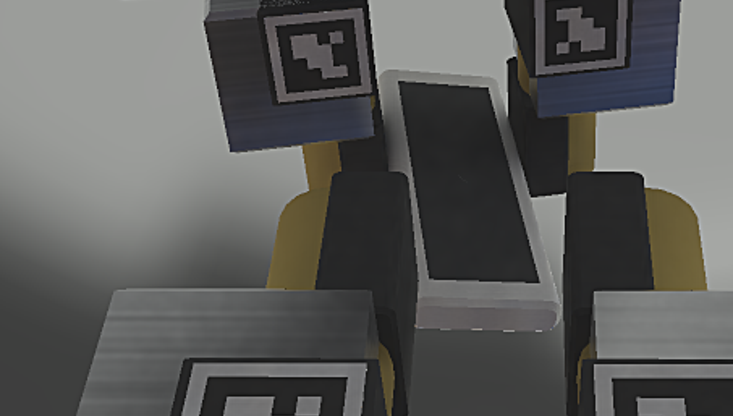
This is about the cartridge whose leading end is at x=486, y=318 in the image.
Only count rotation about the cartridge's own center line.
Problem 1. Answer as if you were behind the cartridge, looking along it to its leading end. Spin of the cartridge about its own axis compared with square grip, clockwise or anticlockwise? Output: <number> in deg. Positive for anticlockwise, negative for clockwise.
12
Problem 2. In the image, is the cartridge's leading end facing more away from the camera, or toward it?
toward
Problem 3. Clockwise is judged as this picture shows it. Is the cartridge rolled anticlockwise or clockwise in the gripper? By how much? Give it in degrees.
12 degrees clockwise
